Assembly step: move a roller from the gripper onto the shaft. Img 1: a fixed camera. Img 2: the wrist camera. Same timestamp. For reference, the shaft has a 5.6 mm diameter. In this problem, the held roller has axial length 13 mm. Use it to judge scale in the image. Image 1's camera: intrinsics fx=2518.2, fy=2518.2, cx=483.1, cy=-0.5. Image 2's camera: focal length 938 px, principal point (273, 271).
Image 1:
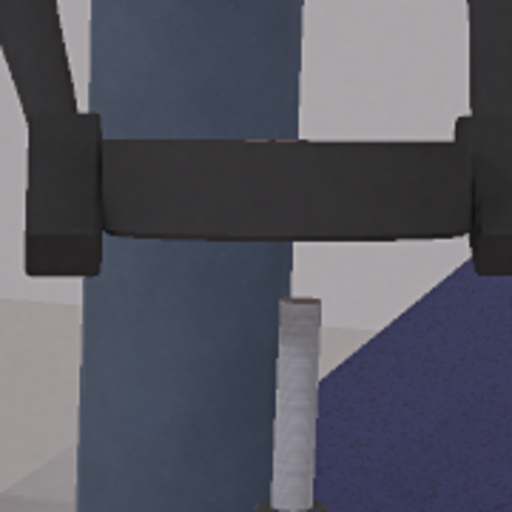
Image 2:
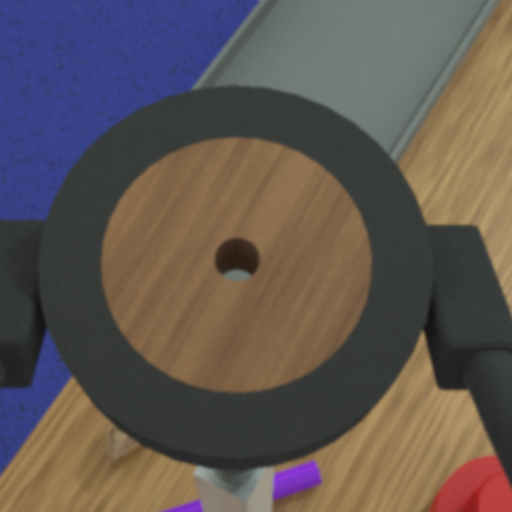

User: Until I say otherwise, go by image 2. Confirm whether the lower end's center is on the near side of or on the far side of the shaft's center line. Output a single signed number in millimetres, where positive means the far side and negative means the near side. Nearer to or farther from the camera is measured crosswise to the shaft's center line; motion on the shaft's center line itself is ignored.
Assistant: 0
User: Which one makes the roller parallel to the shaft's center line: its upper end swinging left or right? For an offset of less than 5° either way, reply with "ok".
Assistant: ok
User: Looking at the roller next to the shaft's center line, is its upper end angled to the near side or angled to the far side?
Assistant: near side
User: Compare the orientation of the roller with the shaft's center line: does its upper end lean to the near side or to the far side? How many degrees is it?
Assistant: near side, 7°
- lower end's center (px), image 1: (286, 234)
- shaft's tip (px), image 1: (301, 300)
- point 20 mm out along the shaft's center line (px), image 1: (308, 153)
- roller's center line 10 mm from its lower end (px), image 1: (287, 160)
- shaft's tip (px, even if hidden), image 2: (222, 314)
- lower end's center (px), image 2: (236, 289)
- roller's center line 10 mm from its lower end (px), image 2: (237, 266)
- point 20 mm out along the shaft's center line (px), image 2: (216, 253)
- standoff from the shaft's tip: 9 mm
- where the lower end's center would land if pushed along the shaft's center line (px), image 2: (238, 315)
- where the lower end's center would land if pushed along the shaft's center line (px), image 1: (283, 300)
